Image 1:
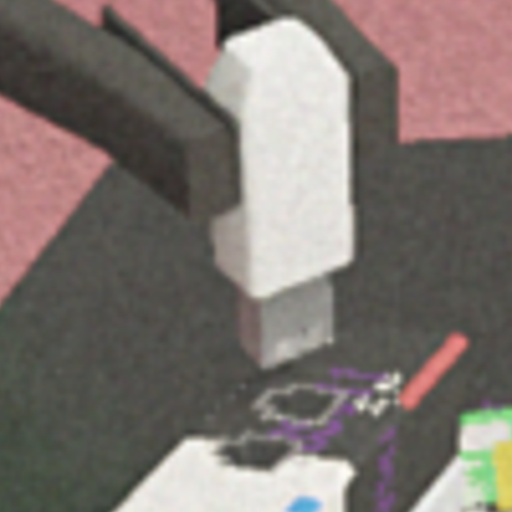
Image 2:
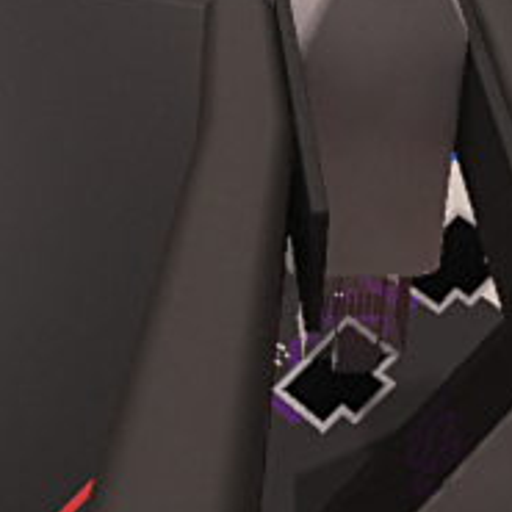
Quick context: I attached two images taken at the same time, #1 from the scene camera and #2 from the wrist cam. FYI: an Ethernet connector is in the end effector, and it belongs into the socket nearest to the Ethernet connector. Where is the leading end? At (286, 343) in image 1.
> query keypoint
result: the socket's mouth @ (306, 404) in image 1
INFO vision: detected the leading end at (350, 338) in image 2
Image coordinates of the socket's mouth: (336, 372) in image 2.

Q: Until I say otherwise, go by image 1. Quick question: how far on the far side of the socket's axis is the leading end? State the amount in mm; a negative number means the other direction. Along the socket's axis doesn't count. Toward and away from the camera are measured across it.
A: -0.5
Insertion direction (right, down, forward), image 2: [0.22, 0.66, 0.72]
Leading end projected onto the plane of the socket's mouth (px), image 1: (284, 404)
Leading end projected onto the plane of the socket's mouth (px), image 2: (360, 378)
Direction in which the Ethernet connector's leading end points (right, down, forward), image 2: [0.00, 0.83, 0.56]
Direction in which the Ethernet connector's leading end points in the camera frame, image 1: [-0.07, 0.76, 0.65]
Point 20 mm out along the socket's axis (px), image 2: (310, 285)

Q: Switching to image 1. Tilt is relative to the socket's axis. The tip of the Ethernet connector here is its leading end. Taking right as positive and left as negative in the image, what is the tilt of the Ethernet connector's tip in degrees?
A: 4°

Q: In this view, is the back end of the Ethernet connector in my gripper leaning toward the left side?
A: Yes

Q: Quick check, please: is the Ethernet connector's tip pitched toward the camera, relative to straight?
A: No

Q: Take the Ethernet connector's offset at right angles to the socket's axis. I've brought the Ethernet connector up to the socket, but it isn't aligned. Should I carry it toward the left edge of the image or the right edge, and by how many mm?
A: The right edge, 3.1 mm
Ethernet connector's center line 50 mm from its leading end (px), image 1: (274, 58)
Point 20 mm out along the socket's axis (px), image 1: (311, 274)
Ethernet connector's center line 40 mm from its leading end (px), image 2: (373, 61)

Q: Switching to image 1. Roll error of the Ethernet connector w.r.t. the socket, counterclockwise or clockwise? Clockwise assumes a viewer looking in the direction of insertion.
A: Clockwise

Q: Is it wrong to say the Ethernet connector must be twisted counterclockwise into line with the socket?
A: No
